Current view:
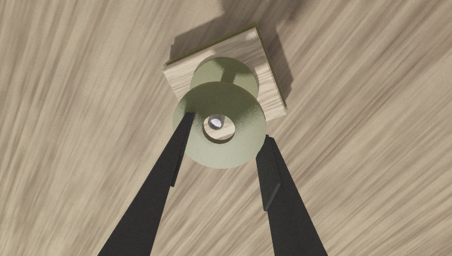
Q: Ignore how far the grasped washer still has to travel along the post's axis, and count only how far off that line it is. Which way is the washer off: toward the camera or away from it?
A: Toward the camera, 1 mm.
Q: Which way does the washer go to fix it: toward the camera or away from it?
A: Away from the camera, 1 mm.
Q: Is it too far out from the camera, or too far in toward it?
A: Too far in toward the camera, 1 mm.
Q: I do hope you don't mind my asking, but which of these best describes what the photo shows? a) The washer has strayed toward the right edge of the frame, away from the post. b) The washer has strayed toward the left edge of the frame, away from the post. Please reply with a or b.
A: a
